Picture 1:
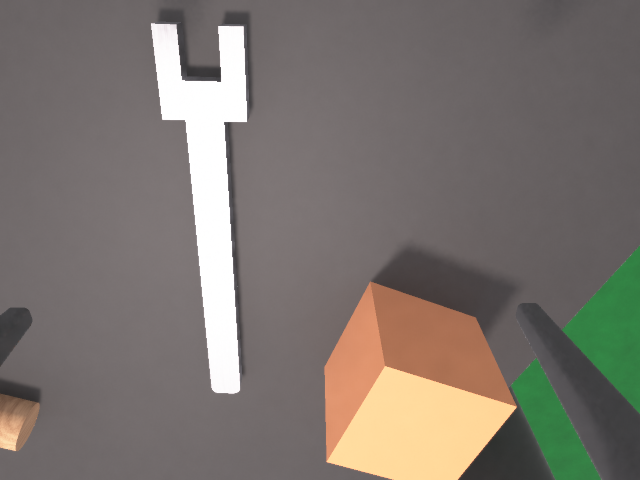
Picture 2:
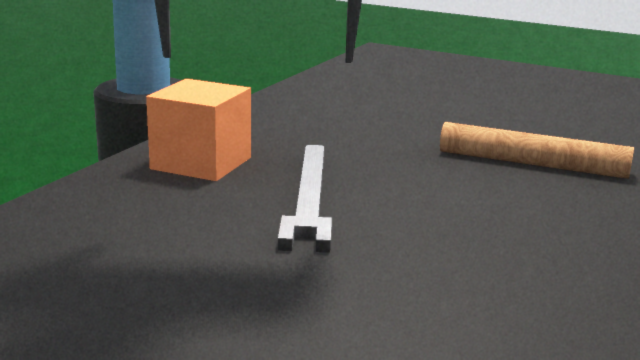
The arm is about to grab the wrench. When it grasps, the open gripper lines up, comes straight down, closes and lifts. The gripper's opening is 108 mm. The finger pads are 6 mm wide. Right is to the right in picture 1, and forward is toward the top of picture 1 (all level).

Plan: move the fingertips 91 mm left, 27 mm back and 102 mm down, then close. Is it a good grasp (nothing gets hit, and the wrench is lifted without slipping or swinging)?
No.

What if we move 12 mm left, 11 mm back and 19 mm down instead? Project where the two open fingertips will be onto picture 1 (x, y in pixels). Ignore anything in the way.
(32, 305) and (438, 301)

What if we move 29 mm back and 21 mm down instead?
(95, 354) and (471, 350)
